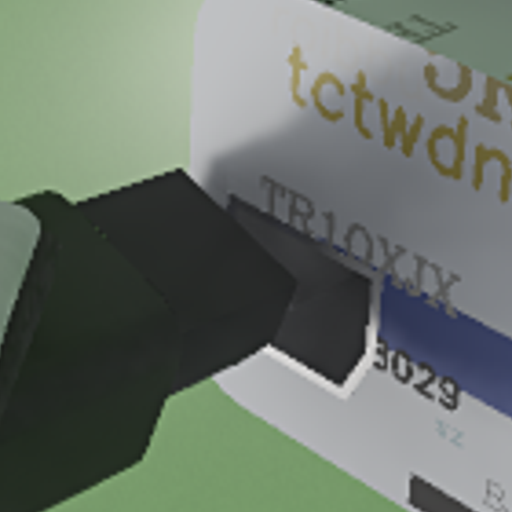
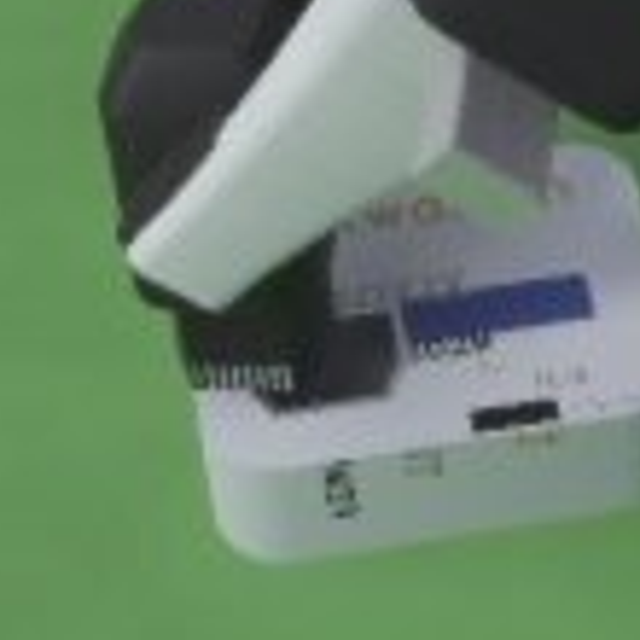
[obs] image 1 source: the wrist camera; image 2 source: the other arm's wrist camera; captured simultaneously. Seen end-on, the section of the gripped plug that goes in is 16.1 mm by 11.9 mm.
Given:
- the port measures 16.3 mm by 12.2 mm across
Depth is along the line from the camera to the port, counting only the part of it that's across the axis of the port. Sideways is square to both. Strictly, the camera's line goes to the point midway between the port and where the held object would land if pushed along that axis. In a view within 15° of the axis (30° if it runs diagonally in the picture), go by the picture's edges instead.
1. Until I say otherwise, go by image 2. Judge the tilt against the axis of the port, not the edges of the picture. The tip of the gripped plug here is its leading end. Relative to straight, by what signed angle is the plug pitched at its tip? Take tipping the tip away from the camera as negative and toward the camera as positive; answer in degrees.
+4°

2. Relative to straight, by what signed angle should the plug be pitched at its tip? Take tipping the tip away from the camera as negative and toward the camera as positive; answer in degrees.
-4°

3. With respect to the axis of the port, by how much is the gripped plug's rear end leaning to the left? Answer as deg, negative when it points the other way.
1

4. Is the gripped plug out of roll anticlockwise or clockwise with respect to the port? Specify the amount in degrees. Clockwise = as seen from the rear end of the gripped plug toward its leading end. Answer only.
clockwise, 16 deg

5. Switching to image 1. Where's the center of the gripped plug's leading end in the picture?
(221, 272)

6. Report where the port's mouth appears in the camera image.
(298, 301)

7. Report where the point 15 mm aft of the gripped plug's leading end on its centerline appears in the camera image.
(81, 330)

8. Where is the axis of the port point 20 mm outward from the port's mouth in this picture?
(114, 404)

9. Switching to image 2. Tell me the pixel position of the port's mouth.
(324, 361)

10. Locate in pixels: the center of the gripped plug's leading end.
(254, 354)

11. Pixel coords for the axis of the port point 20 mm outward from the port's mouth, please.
(308, 233)

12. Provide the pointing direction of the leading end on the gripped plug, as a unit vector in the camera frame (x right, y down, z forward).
[0.02, 0.74, 0.68]

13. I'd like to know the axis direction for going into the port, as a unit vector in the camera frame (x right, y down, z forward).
[-0.01, 0.69, 0.73]

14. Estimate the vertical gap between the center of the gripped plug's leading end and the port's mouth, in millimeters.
2.2 mm

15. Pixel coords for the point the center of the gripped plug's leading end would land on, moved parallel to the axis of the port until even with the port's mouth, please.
(257, 368)

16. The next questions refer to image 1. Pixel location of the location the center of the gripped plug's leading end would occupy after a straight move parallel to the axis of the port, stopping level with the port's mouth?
(239, 263)
